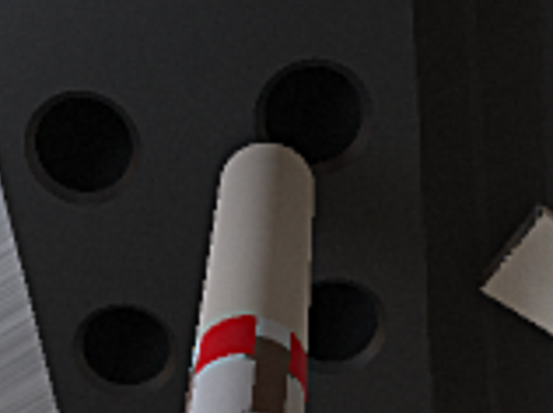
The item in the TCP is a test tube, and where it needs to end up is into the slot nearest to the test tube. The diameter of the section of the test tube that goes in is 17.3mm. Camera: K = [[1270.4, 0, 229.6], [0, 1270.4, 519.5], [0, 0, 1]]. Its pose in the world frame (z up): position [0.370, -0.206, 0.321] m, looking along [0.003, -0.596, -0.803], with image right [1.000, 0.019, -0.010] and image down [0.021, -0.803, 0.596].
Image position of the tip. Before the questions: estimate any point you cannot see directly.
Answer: (267, 183)
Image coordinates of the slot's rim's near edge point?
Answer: (310, 69)
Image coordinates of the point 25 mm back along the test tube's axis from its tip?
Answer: (260, 253)
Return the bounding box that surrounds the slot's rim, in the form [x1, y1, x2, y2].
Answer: [263, 69, 363, 167]
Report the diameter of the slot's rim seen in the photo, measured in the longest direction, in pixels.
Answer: 101
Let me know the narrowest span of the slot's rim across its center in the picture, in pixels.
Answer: 97
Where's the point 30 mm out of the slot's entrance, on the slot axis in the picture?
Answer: (321, 182)
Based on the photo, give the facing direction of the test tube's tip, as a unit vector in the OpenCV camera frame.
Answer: [0.07, -0.67, 0.74]
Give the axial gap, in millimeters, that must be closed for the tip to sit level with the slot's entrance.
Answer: 2.9 mm
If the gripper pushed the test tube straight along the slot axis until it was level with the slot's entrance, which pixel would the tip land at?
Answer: (266, 177)
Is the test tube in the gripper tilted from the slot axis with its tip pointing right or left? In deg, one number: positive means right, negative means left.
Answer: 4
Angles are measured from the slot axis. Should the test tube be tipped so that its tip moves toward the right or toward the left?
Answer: Its tip should move toward the left.
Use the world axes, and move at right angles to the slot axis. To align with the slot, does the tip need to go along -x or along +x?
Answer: +x
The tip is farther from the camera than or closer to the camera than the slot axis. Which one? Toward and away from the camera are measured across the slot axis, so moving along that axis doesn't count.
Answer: Farther
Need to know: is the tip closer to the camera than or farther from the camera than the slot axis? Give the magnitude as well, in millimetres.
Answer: 10.2 mm farther
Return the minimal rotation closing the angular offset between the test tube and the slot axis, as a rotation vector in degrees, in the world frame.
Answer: [-6, 3, 0]
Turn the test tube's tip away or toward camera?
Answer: away
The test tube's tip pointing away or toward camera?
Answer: toward
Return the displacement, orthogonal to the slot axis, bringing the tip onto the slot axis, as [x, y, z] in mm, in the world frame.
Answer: [8.1, 11.3, 0.0]
